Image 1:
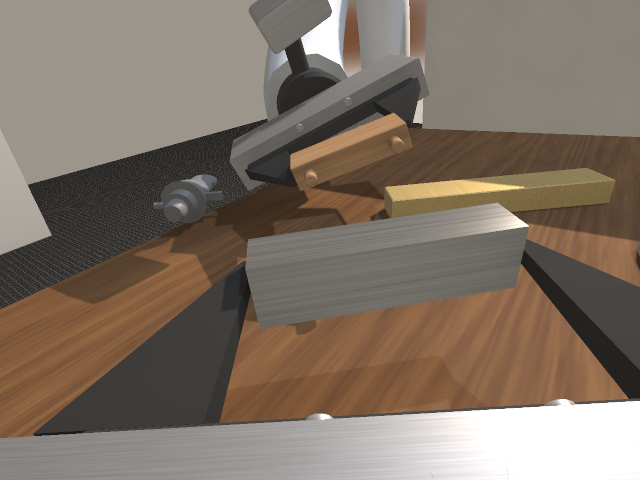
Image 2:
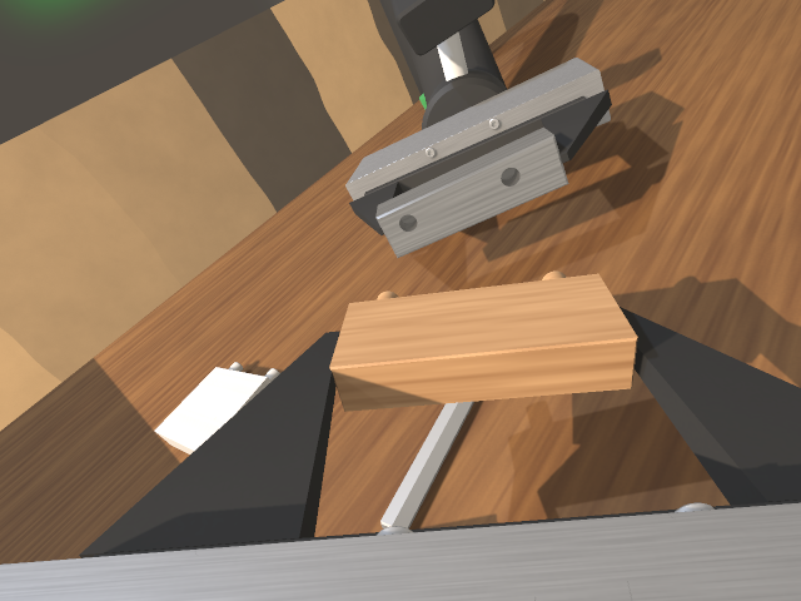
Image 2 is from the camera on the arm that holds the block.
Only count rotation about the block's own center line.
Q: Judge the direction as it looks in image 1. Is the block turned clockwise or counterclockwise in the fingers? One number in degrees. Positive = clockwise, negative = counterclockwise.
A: 5
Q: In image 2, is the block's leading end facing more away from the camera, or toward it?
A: Away
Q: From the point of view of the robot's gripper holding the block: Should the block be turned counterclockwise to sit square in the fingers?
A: No
